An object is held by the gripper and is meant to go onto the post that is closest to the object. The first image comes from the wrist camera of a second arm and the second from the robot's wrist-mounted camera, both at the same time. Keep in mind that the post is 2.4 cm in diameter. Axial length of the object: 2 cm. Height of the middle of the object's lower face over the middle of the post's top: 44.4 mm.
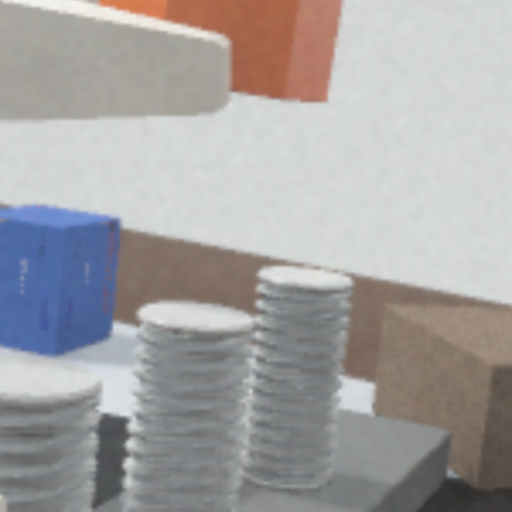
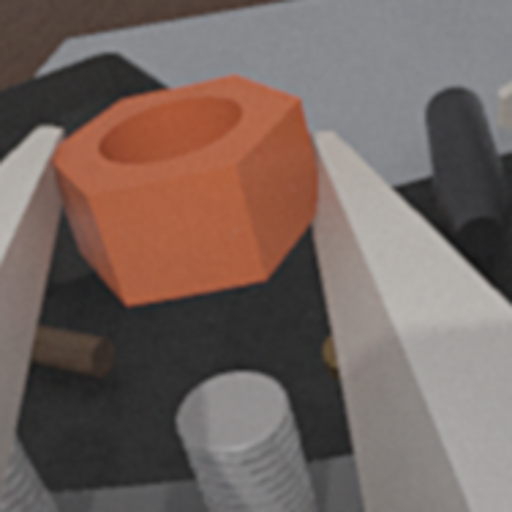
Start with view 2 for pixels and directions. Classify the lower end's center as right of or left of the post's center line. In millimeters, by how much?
4 mm right

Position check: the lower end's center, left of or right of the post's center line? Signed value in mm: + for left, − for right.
-4

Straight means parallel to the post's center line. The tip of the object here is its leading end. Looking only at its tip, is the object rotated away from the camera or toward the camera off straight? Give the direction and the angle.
Toward the camera, 2.8°

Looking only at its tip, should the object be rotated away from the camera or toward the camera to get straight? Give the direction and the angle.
Away from the camera, 2.8°
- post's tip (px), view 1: x=197, y=314
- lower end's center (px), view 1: x=210, y=84
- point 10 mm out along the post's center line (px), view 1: x=202, y=263
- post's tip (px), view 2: x=231, y=408
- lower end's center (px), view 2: x=200, y=231
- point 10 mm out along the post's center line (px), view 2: x=220, y=375
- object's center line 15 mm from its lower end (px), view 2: x=178, y=156
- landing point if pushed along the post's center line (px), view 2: x=251, y=405
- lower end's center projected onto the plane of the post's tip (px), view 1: x=188, y=317

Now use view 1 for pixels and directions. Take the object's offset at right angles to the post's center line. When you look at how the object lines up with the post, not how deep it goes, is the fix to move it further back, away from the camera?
Yes

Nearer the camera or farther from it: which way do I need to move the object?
Farther from it.
